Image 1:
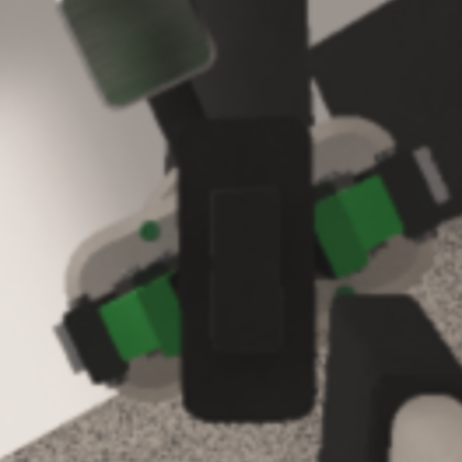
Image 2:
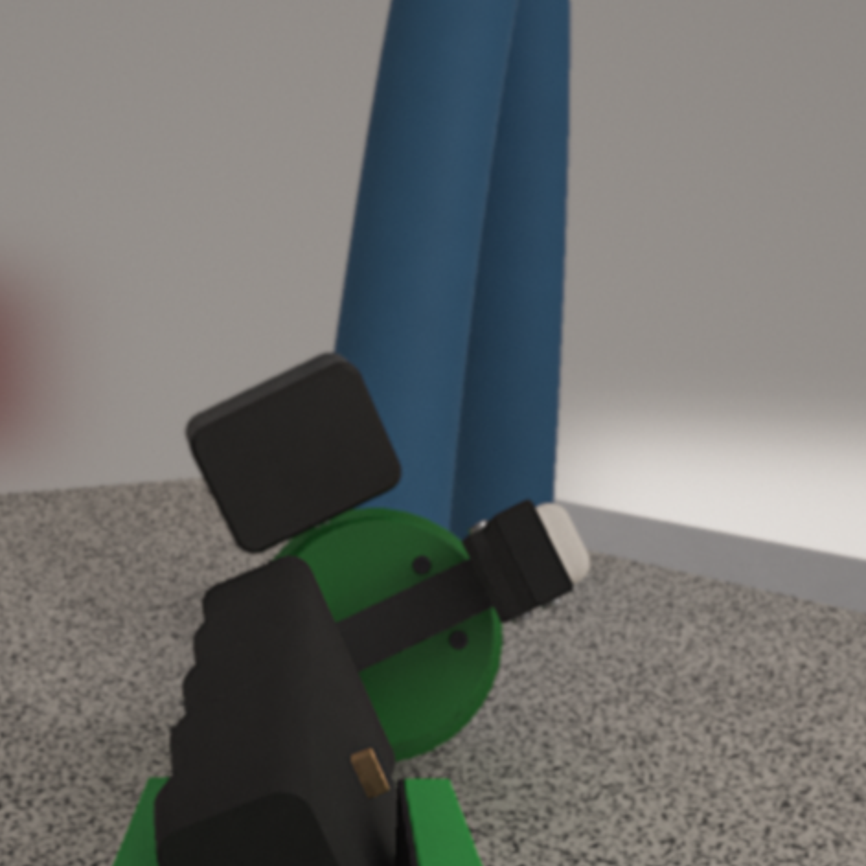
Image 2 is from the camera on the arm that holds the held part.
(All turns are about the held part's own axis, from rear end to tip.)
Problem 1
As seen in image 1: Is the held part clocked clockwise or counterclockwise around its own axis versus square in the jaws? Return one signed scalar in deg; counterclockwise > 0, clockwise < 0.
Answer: -24

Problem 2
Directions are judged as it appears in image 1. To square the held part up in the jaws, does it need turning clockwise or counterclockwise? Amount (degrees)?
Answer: Counterclockwise, 24 degrees

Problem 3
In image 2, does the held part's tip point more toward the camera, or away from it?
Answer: Away

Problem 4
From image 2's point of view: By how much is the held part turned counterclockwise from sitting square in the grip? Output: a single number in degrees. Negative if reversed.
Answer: 24
